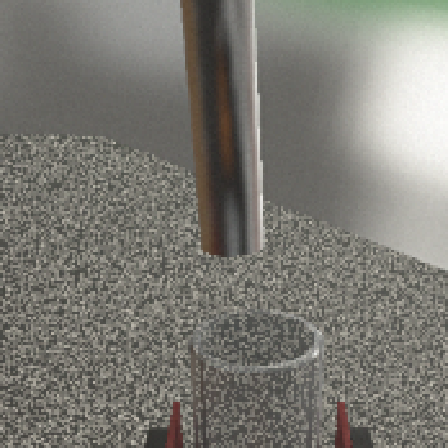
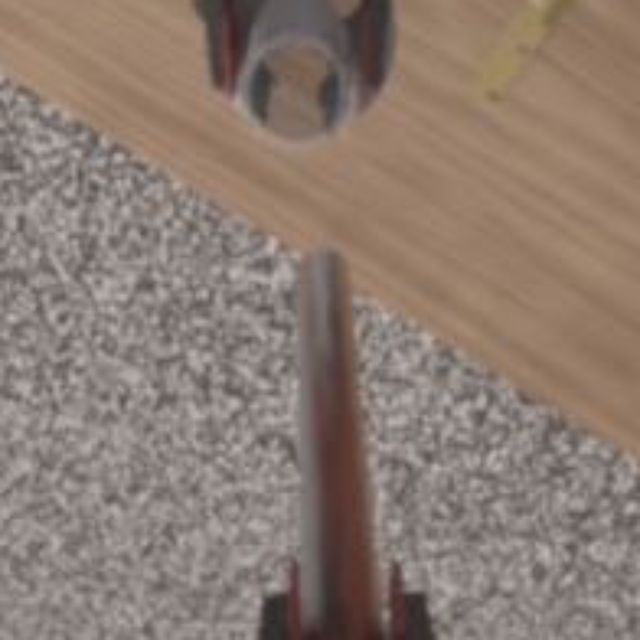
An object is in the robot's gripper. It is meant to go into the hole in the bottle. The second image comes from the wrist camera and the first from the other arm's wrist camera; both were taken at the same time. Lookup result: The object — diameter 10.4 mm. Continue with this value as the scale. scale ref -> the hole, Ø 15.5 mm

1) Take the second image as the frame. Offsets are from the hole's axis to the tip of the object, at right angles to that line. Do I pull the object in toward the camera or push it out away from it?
Pull it in toward the camera, 31.3 mm.
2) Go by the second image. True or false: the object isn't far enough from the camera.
False
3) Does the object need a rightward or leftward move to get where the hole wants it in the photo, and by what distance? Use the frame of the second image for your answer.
Leftward, 5.9 mm
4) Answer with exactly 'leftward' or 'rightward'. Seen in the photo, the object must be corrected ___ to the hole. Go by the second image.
leftward
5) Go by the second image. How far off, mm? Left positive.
-5.9 mm
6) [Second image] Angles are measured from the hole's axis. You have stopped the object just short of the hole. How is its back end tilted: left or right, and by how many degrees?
Right, 2°
